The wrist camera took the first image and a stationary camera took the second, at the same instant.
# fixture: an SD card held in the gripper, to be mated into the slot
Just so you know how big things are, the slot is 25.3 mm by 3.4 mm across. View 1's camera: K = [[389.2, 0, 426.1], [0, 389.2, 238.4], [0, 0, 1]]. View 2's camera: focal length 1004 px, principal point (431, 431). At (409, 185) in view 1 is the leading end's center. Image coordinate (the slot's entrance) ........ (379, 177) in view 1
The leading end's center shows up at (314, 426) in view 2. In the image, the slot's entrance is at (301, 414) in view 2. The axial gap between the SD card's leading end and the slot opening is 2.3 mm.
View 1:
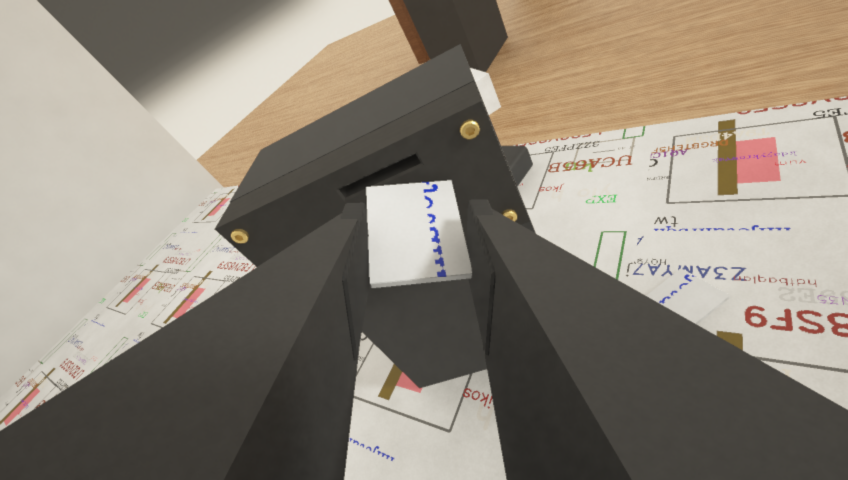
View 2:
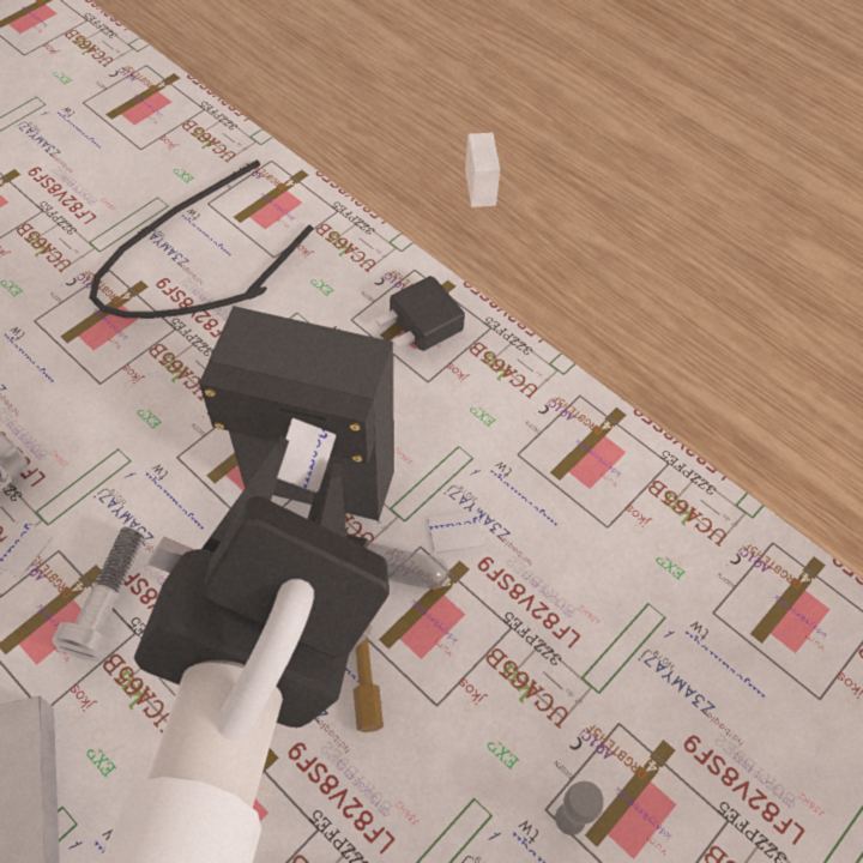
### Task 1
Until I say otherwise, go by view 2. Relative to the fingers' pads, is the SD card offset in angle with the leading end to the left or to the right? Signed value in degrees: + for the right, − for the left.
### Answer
-5

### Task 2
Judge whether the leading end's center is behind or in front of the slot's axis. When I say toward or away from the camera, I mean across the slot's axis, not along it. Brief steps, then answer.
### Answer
View 2: leading end at (314, 426), slot at (301, 414)
View 1: leading end at (409, 185), slot at (379, 177)
Let g be the gap along the axis, d the offset away from view 2's camera, and s the offset to the right in view 2
s ≈ 8.1 mm
In view 2 it looks 3.5 mm out along the axis: 0.88 g + 0.48 d = 3.5
In view 1 it looks 1.3 mm out along the axis: 0.53 g + 0.79 d - 0.3 s = 1.3
Solving: g = 2.2 mm, d = 3.2 mm
=> Behind

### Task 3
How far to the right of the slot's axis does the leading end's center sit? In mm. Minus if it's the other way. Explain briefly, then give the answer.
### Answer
Leading end at (314, 426), slot at (301, 414)
Gap along the axis ≈ 2.3 mm
Pushed straight in, it lands at (315, 423)
Its miss has a component of 15.9 px to the right
Scale that way ≈ 1.95 px/mm
Offset = 15.9 / 1.95 = 8.2 mm
=> 8.2

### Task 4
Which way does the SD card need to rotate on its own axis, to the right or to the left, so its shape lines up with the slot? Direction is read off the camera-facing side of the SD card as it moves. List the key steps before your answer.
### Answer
Across its leading end, its midline runs from (292, 418) to (335, 435)
Matched to the slot, that would run from (292, 421) to (336, 432)
So it's rolled about 26° to the right
=> Left

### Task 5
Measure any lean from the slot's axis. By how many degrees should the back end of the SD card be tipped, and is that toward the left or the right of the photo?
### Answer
3°, toward the left.

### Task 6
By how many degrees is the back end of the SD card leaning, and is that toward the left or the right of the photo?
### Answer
3°, toward the right.

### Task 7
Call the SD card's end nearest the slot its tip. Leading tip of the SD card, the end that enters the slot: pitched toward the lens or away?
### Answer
Toward the lens

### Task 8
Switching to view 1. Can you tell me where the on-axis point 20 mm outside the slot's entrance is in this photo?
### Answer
(374, 220)

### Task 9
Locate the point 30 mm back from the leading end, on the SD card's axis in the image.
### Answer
(421, 274)

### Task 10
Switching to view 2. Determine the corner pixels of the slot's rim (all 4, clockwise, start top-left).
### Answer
(277, 407), (325, 418), (325, 422), (278, 411)

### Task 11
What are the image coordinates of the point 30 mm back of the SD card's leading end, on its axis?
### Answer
(296, 481)

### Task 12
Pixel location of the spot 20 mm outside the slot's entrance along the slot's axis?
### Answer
(289, 447)

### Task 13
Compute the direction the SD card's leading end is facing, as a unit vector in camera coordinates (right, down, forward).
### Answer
[0.26, -0.91, 0.31]

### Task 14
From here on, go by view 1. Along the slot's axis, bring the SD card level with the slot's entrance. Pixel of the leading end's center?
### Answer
(409, 181)

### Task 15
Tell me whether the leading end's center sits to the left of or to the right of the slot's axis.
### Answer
Right

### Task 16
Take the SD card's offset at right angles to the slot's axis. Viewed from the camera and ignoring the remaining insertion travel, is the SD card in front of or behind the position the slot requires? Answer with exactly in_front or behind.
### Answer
behind
